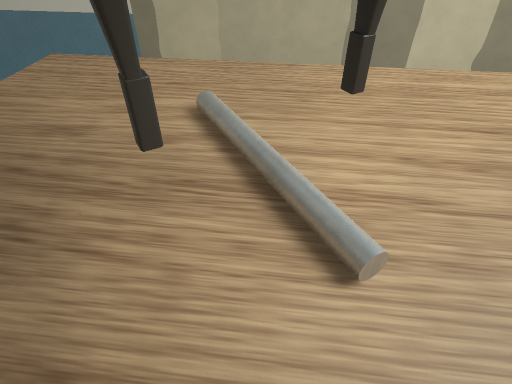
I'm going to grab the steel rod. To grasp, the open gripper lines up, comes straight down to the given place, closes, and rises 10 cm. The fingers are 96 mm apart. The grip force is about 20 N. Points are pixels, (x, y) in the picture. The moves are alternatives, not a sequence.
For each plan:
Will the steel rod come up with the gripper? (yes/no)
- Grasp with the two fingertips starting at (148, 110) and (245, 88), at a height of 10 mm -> no
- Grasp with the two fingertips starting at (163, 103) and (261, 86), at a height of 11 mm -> no
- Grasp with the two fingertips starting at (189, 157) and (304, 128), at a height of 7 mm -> yes
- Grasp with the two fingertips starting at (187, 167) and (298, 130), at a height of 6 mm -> yes
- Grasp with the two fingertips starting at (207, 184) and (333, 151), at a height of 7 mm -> yes
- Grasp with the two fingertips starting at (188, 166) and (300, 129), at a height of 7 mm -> yes
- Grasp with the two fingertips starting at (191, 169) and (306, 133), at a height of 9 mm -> yes
